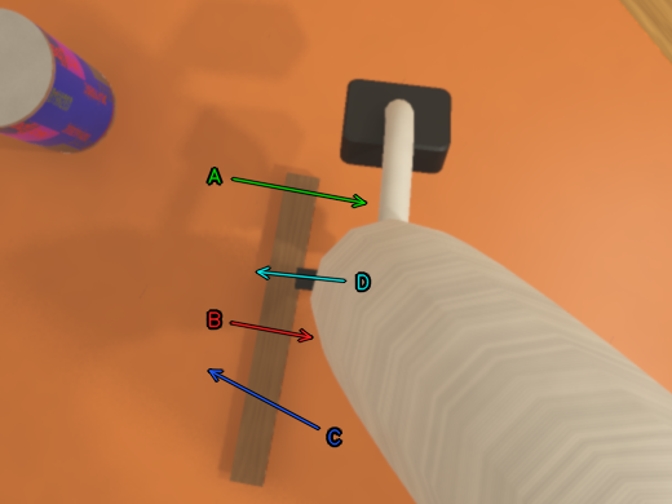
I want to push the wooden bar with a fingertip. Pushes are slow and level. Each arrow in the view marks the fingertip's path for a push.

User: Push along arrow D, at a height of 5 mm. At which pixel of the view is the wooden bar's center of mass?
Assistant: (275, 327)

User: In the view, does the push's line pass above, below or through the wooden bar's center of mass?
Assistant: Above it

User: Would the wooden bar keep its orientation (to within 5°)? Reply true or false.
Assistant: false
